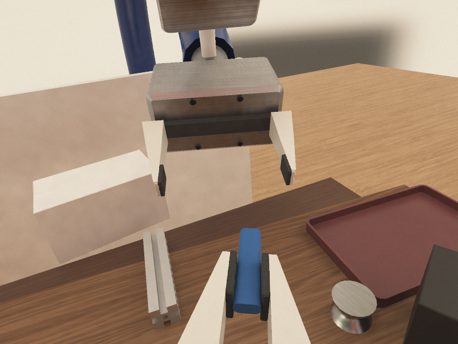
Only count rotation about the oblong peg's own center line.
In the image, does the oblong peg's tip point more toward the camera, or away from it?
Away
